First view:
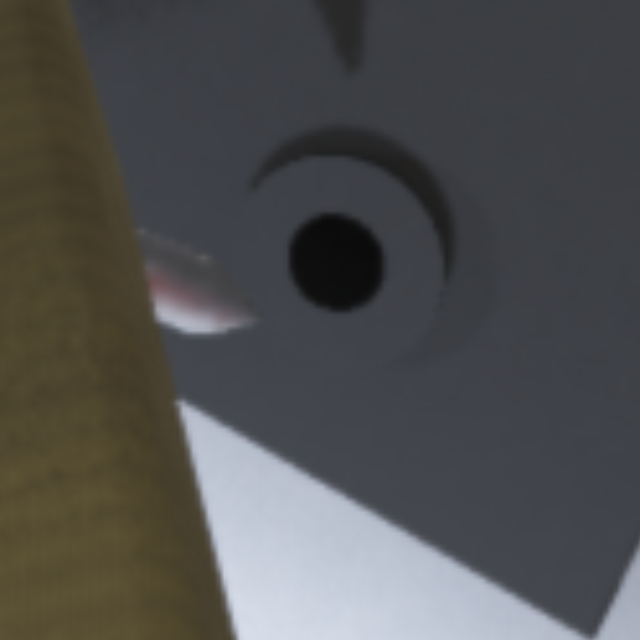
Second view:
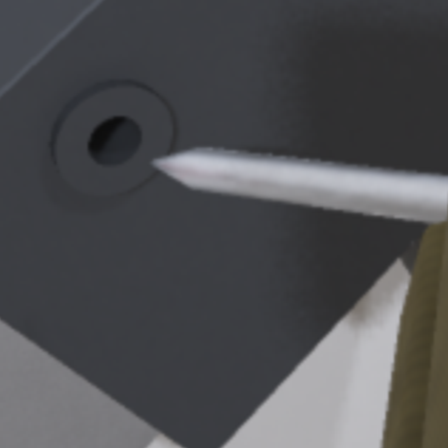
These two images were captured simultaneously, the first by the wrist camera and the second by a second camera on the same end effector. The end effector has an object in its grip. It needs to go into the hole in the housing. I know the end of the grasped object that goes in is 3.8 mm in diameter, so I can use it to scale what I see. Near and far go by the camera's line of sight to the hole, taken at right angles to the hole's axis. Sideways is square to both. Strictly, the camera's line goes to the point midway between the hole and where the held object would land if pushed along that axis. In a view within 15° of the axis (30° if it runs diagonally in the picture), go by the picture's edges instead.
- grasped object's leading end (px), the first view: (256, 317)
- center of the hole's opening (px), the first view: (336, 262)
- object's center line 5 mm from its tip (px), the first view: (208, 298)
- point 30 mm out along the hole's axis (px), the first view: (277, 372)
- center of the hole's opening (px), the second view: (115, 141)
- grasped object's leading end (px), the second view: (154, 162)
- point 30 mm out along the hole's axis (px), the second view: (221, 296)
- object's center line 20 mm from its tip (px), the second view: (321, 184)
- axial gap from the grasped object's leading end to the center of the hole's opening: 11.7 mm
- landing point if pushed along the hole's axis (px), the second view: (117, 110)
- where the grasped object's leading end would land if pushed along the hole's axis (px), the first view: (280, 279)

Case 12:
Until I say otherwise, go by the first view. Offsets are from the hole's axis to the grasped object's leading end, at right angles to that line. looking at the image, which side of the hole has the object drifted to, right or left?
left

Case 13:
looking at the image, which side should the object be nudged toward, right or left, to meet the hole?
right

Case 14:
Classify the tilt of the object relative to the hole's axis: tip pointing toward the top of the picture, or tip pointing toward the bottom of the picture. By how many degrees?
19° down

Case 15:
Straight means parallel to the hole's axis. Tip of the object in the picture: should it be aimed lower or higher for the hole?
higher

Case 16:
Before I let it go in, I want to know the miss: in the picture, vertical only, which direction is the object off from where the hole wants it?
Down

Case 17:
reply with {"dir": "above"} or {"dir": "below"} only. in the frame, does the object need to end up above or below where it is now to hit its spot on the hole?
{"dir": "above"}

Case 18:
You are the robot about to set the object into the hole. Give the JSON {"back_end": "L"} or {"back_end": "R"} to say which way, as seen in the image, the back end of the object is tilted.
{"back_end": "L"}

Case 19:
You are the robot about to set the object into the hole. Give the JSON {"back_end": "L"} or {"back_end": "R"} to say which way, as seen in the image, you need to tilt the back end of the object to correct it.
{"back_end": "R"}
